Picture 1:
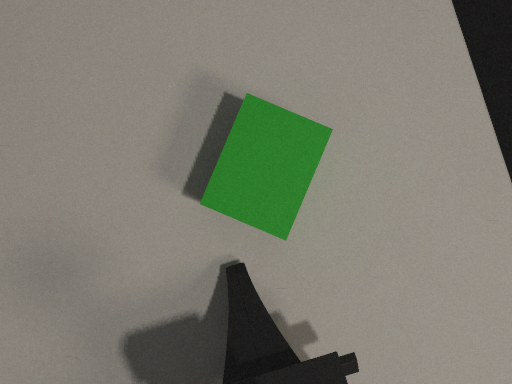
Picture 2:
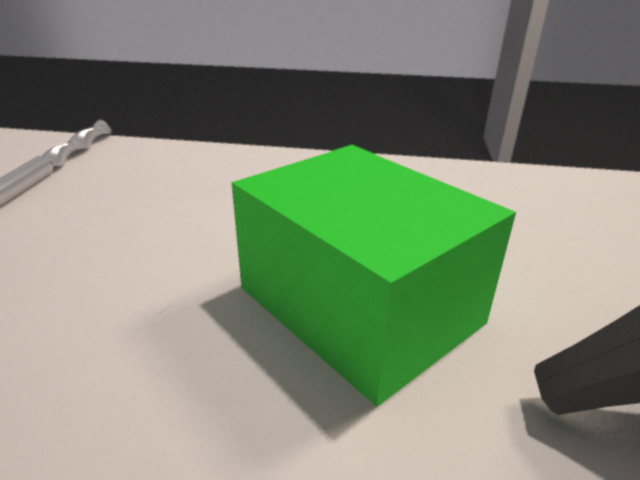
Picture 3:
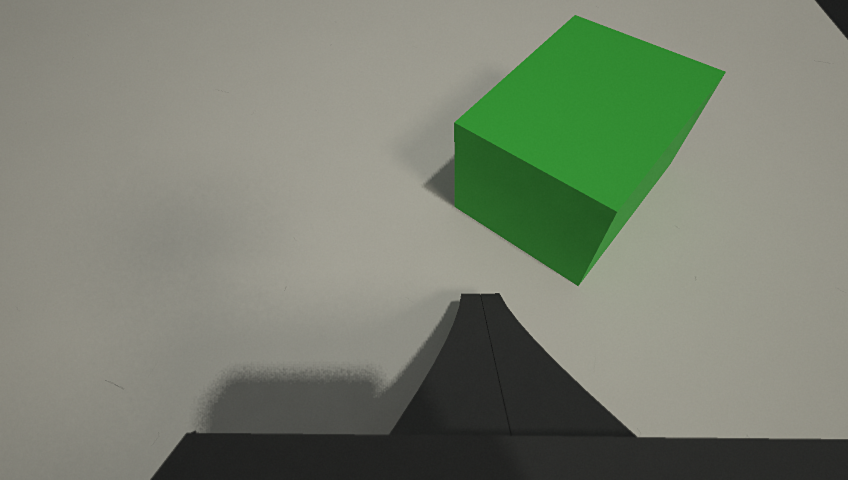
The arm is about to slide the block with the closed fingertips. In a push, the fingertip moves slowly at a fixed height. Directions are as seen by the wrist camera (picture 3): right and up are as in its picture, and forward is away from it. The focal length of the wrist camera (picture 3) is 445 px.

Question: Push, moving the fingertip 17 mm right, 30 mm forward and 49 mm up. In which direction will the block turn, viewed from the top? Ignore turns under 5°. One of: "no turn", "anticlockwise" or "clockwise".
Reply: clockwise

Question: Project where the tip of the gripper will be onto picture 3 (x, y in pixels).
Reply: (511, 175)

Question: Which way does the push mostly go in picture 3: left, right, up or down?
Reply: up

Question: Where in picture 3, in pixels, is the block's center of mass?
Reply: (576, 146)

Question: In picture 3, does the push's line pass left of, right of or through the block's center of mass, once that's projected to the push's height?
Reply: Left of it
